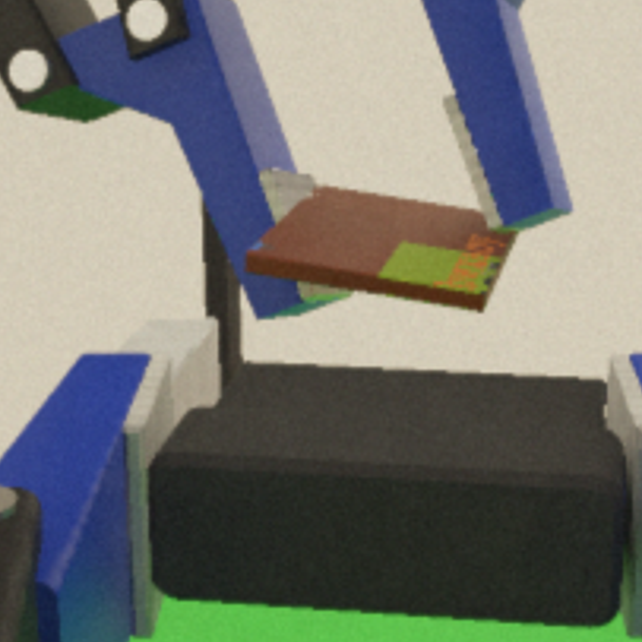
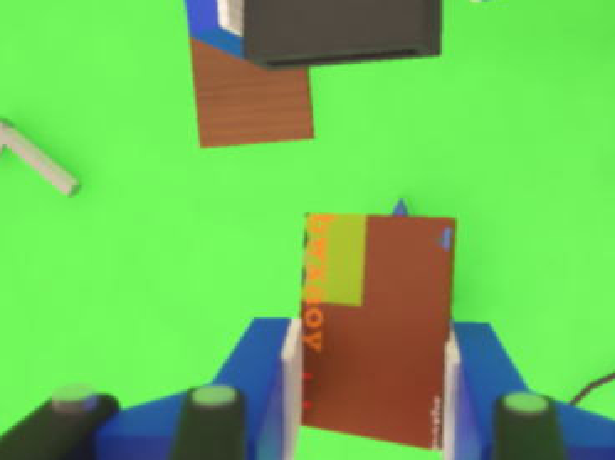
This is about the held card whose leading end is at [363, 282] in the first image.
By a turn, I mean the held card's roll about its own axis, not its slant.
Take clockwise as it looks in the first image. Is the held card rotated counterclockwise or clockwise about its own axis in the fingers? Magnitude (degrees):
Clockwise, 30°
